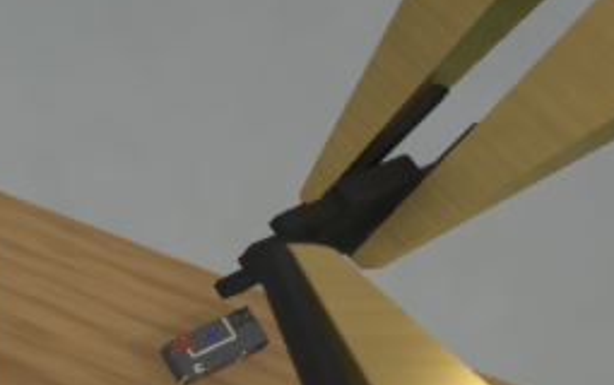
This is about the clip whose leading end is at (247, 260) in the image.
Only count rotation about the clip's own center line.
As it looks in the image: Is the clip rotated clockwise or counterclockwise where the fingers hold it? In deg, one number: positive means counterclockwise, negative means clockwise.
-8.6
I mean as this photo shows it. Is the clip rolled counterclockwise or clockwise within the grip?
clockwise
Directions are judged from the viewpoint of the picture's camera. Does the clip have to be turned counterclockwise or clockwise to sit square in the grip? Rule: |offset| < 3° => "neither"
counterclockwise
